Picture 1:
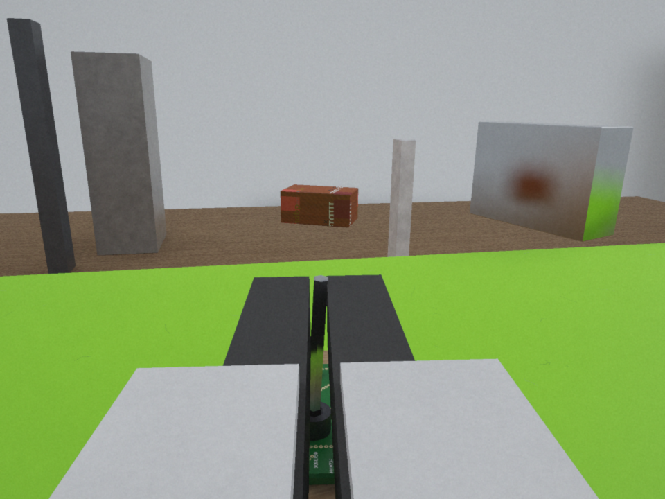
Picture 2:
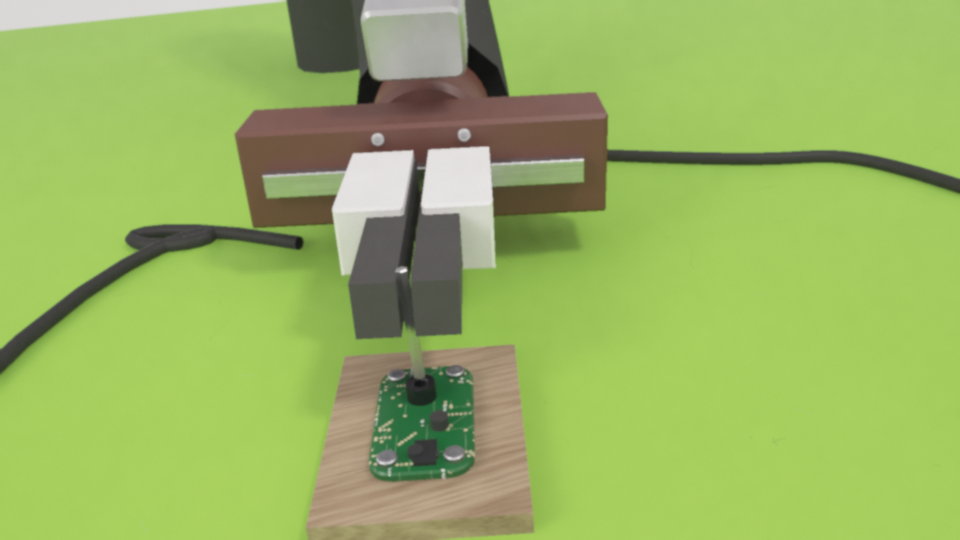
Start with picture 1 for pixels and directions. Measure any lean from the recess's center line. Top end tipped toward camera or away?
toward

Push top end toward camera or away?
away

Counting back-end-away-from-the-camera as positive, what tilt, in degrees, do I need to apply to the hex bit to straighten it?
3 degrees

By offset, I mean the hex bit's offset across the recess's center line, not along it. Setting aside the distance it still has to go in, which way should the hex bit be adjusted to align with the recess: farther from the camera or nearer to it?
Farther

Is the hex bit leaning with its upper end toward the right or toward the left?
Its upper end is leaning toward the right.

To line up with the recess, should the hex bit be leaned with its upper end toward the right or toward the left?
Its upper end should be leaned toward the left.
